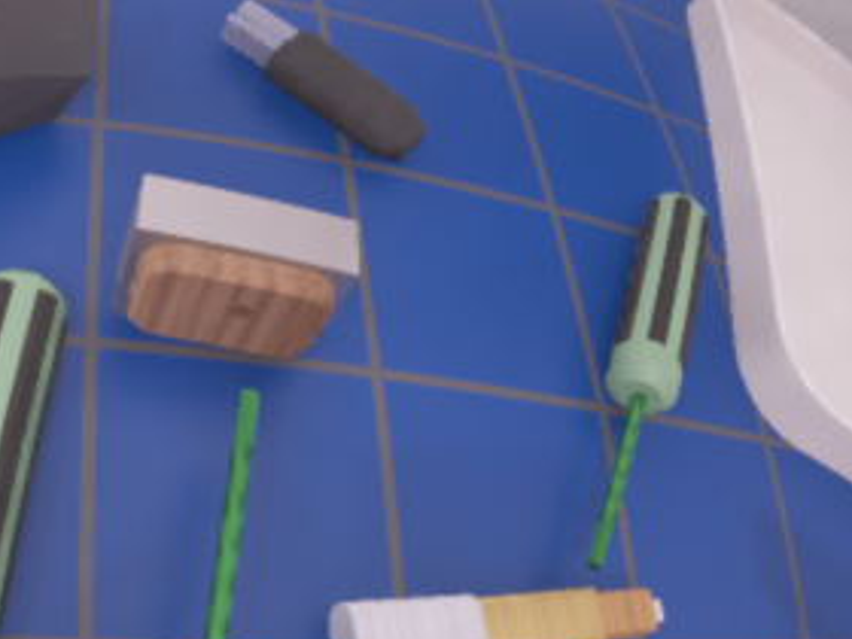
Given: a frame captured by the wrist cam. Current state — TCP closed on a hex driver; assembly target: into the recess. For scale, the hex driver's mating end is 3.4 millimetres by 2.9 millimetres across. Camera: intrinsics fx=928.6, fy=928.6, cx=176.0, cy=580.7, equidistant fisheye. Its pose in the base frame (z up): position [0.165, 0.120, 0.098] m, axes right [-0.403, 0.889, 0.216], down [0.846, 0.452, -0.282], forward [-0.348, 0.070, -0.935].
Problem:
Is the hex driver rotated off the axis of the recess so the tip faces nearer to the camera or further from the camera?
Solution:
further

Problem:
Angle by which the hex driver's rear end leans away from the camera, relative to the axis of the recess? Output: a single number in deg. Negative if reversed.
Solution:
-4
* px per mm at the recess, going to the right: 5.7
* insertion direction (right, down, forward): [0.08, -0.95, 0.30]
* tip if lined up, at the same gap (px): (236, 396)

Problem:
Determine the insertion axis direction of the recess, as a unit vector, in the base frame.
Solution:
[-0.94, -0.34, 0.00]
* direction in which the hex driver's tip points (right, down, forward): [0.15, -0.92, 0.36]

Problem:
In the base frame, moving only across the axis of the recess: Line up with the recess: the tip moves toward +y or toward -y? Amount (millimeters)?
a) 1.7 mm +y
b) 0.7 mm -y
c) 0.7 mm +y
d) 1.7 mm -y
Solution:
d
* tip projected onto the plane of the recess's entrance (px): (253, 308)

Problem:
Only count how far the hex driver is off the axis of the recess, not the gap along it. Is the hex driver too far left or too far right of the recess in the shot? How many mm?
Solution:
Right, 2.2 mm

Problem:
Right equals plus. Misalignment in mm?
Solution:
2.2 mm

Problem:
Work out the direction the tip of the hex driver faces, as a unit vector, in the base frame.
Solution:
[-0.97, -0.26, -0.04]
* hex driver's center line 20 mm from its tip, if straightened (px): (243, 504)

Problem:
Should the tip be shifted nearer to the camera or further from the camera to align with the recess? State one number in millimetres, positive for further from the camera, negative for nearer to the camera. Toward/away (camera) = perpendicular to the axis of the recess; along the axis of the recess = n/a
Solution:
1.3
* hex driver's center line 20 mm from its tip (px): (235, 500)
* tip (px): (249, 393)
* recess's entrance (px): (240, 312)

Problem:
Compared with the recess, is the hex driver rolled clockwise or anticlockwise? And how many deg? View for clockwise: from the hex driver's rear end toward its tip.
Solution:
Can't tell exactly from this view: probably between 21 degrees clockwise and 45 degrees anticlockwise. I'd look again from closer, or from another side.
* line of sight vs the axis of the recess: 55 degrees

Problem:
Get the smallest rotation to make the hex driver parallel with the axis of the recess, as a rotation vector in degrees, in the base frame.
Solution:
[-1, 2, 5]

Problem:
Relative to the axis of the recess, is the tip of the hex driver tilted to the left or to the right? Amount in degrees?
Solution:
right, 4 degrees
